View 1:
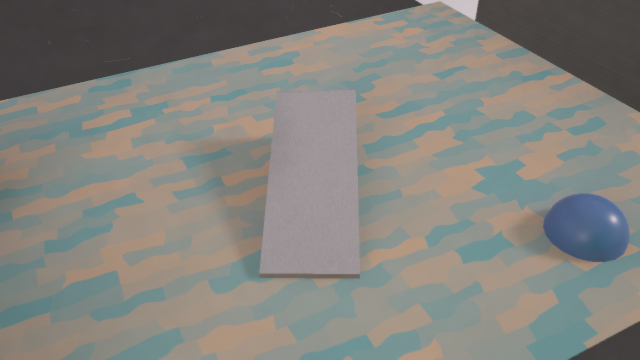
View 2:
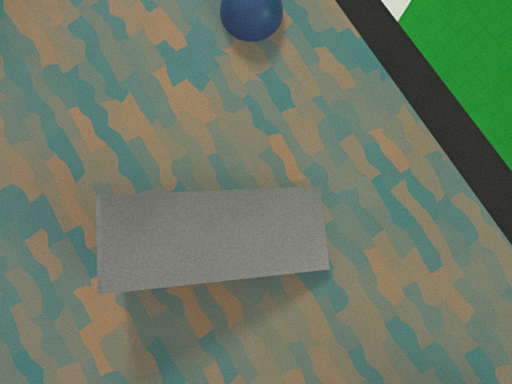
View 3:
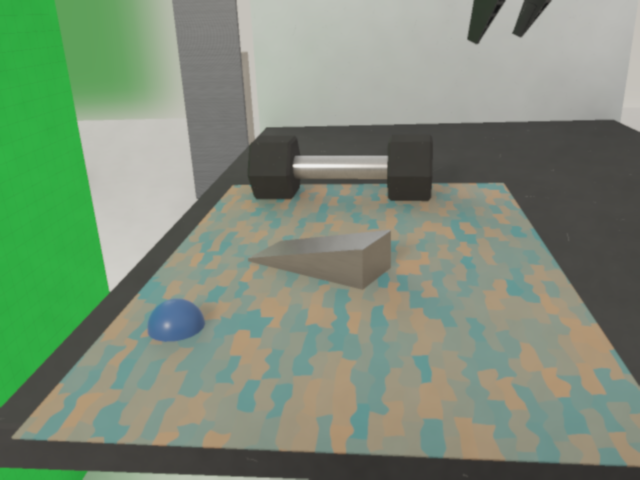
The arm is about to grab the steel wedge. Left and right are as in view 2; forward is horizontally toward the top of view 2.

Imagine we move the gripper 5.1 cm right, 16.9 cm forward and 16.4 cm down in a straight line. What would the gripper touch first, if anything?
The steel wedge
